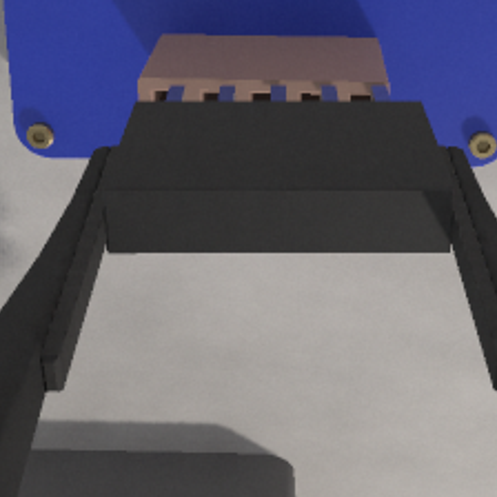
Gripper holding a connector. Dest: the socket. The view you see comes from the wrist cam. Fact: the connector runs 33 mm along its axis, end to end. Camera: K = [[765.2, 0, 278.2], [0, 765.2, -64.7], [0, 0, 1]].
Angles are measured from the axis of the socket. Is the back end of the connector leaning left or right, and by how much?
Right, 2.5°

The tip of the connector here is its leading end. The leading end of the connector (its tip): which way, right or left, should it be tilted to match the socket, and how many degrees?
Right, 2.5°

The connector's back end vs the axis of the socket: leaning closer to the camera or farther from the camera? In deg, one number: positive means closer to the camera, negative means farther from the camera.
-1.2

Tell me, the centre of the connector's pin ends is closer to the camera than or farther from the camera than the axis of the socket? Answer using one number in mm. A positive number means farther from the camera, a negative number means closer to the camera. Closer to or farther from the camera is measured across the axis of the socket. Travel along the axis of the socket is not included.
-2.9
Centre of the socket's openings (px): [262, 104]
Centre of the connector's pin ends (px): [278, 91]
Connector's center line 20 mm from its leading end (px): [278, 159]
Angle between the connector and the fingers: 5.0°
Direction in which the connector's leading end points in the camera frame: [0.00, -0.26, 0.97]

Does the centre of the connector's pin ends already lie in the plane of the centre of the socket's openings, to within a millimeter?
Yes
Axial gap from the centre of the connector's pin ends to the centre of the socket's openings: 0.9 mm
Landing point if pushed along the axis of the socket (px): [278, 89]
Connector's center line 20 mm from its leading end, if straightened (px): [272, 156]
